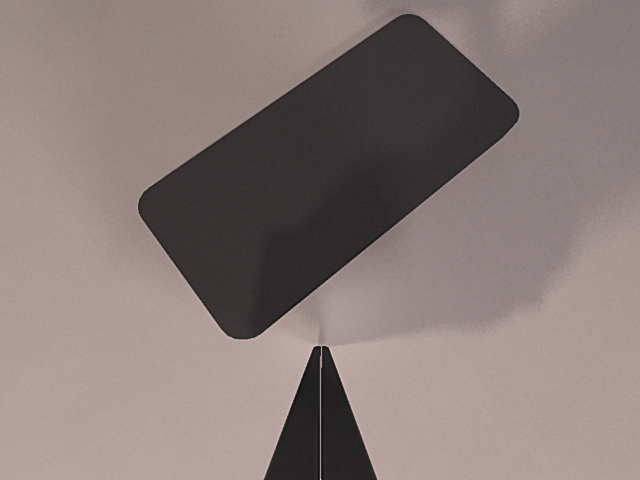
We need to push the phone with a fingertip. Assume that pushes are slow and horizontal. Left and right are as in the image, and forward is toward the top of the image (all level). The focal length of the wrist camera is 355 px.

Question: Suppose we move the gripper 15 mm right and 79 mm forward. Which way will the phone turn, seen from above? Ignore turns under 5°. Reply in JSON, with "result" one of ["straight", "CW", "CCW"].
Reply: {"result": "straight"}

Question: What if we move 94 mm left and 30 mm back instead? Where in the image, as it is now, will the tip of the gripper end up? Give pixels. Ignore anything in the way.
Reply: (58, 438)
